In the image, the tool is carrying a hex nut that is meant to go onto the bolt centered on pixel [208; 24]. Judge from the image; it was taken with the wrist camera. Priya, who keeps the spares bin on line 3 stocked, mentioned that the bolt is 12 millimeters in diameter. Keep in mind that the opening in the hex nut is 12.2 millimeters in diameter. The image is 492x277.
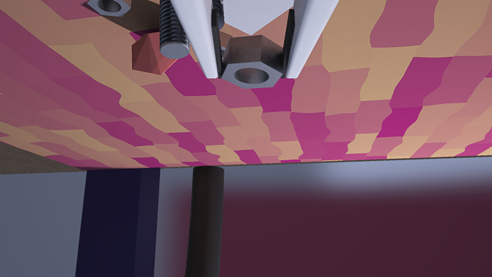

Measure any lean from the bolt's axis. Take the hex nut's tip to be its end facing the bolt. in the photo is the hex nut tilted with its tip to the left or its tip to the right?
right

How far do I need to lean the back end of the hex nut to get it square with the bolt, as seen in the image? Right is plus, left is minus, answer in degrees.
8°

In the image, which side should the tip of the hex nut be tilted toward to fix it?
Left

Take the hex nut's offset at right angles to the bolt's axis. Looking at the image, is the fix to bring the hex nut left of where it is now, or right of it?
The fix is to bring it left.

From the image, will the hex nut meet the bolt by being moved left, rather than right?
Yes

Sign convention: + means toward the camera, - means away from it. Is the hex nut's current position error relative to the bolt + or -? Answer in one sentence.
The error is -.

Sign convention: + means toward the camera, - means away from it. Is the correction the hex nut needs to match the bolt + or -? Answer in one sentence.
The correction is +.

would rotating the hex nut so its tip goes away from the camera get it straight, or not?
yes
